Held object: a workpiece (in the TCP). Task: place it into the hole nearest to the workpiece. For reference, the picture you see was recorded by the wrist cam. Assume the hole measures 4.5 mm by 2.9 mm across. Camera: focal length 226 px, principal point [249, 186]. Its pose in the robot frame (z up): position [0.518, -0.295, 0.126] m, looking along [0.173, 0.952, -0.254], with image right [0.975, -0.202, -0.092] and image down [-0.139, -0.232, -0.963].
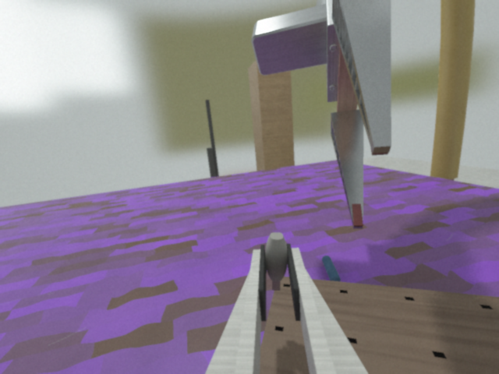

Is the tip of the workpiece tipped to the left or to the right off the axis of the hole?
left
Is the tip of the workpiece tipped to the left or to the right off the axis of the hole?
left
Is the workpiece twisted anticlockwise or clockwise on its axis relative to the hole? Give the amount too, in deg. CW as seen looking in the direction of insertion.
Unclear from this view: probably between 3° clockwise and 34° anticlockwise. A closer look or another angle would help.
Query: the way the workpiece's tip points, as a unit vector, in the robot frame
[-0.03, 0.12, -0.99]
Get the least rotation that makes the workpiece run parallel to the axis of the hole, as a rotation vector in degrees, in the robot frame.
[-7, -2, 0]
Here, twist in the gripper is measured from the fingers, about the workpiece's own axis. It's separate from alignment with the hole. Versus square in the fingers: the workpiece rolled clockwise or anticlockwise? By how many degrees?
Unclear from this view: somewhere between 18° clockwise and 18° anticlockwise. A closer look or another angle would help.
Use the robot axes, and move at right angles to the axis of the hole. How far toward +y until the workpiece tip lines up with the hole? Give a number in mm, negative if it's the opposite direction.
0
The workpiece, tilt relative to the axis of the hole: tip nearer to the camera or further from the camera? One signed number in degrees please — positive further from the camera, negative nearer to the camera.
6
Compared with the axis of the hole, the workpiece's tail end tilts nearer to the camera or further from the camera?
nearer
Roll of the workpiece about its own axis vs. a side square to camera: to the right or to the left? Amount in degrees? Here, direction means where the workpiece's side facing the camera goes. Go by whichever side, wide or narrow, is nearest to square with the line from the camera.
Hard to tell from this view: somewhere between 20° left and 17° right. I'd look again from closer, or from another side.
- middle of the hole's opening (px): [279, 328]
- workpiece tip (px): [276, 288]
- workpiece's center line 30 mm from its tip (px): [276, 238]
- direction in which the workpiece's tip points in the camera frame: [0.03, 0.93, 0.36]
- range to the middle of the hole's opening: 14.5 cm
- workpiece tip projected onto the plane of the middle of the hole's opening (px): [279, 328]
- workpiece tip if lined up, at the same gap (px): [276, 288]
